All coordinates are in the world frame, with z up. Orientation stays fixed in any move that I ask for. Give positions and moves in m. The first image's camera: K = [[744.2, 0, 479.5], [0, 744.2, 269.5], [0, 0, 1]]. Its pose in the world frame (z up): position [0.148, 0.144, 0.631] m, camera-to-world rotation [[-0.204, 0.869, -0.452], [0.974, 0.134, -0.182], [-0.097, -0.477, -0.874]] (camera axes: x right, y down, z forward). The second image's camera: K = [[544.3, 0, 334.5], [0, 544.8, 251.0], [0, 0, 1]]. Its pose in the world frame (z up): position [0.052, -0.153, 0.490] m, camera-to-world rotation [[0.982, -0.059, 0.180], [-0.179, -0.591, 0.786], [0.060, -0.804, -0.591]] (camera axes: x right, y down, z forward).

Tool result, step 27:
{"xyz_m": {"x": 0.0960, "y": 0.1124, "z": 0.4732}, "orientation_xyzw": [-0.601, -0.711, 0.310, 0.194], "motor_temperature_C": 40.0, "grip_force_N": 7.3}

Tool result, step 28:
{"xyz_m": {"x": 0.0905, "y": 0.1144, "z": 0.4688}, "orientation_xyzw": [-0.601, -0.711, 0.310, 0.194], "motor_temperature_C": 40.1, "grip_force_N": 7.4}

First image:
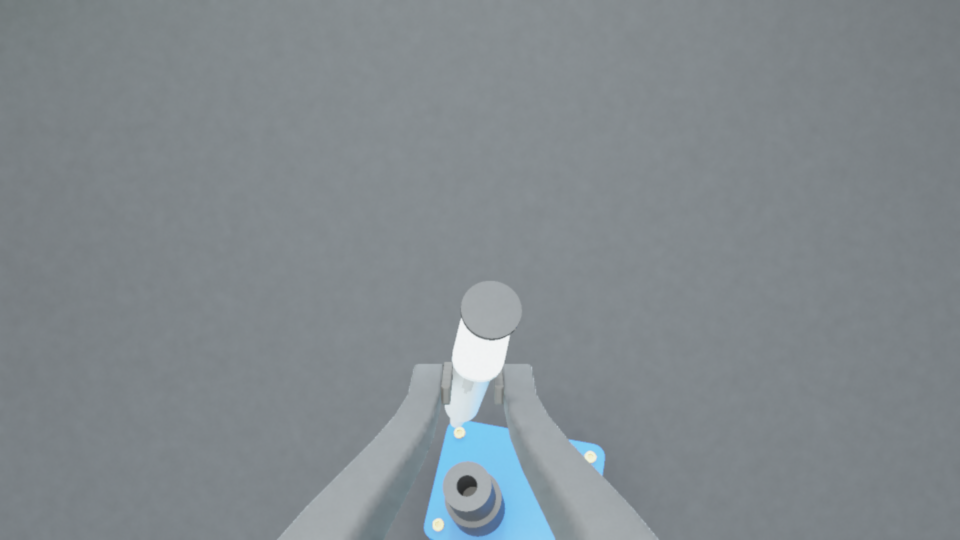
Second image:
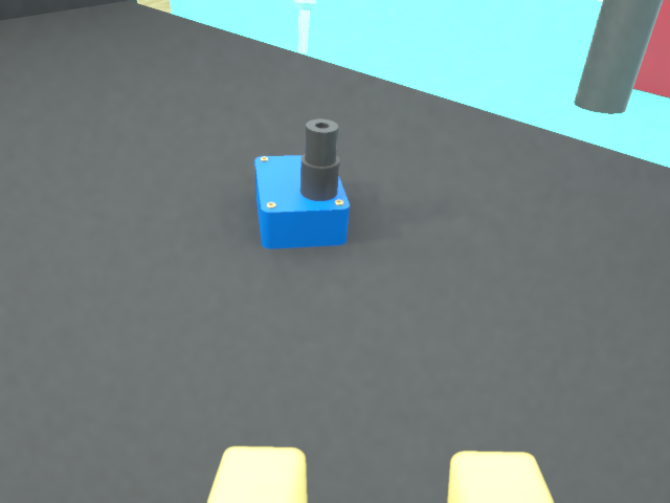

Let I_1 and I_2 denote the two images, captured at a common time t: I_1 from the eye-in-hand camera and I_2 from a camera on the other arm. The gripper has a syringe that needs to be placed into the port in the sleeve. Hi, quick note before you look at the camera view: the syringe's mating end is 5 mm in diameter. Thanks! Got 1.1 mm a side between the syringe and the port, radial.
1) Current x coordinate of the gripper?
0.0905 m

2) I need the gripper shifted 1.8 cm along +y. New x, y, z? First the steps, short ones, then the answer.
Now at {"x": 0.0905, "y": 0.1144, "z": 0.4688}
Move by {"x": 0.0000, "y": 0.0180, "z": 0.0000}
x: 0.0905 + 0.0000 = 0.0905
y: 0.1144 + 0.0180 = 0.1324
z: 0.4688 + 0.0000 = 0.4688
So: {"x": 0.0905, "y": 0.1324, "z": 0.4688}
